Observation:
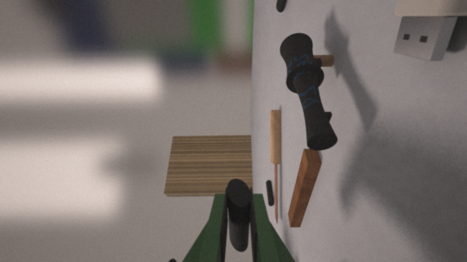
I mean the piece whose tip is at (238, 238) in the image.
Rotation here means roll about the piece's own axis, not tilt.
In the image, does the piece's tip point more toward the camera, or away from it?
Away
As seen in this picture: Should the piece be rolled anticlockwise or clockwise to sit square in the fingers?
Clockwise
